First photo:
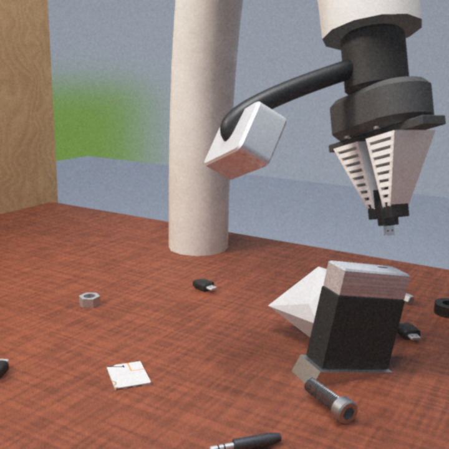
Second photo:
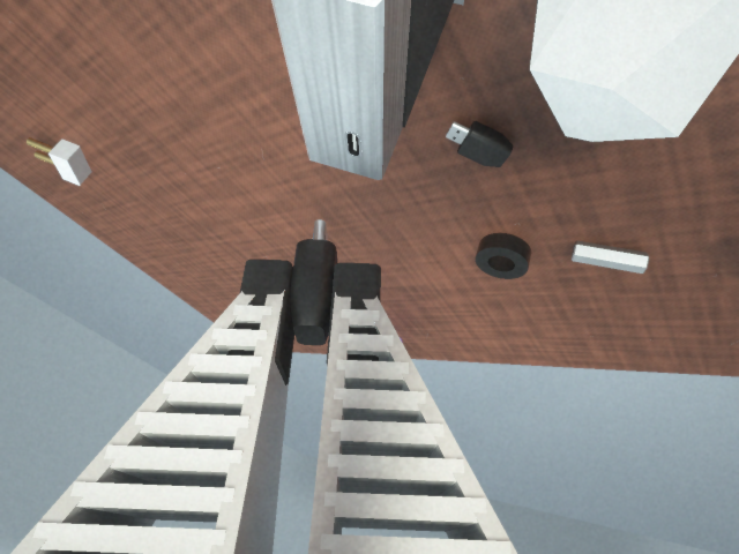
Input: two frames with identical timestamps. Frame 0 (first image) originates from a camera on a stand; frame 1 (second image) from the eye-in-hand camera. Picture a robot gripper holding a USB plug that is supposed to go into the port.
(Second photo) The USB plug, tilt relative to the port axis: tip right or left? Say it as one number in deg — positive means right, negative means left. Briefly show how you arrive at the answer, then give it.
Tip at [321, 229]
20 mm back along its center line: [312, 312]
If it were straight, that would be at [286, 312]
The difference has a component of 23.4 px right
At about 4.95 px/mm, that's 23.4 / 4.95 = 4.7 mm
Its tail end leans asin(4.7 / 20) = 14° that way, so its tip points left
=> -14

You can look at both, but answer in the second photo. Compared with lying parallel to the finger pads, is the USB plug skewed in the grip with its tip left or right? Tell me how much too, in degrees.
0 deg

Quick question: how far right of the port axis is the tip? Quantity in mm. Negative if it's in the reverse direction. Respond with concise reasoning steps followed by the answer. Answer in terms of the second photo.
Tip at [321, 229], port at [353, 144]
Gap along the axis ≈ 23.2 mm
Pushed straight in, it lands at [356, 145]
Its miss has a component of 3.6 px right
Scale that way ≈ 4.26 px/mm
Offset = 3.6 / 4.26 = 0.8 mm
=> 0.8

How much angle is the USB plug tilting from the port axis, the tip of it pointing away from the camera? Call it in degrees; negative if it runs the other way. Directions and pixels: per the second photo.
14

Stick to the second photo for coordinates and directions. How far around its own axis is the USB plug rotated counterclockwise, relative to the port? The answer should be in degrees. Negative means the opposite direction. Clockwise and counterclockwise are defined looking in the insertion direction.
0

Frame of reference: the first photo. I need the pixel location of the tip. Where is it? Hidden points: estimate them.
[389, 235]

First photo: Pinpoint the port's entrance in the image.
[382, 267]

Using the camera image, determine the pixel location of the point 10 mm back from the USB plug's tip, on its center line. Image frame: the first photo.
[388, 221]

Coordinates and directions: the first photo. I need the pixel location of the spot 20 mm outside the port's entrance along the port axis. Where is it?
[389, 240]

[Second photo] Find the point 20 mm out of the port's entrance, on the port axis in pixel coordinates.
[322, 216]

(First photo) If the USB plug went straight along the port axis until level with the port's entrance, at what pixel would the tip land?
[381, 267]

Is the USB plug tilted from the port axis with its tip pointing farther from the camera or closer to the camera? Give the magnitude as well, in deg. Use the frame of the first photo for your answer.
closer, 7 deg

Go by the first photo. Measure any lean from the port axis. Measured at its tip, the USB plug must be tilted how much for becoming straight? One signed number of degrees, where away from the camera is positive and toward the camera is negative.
+7°
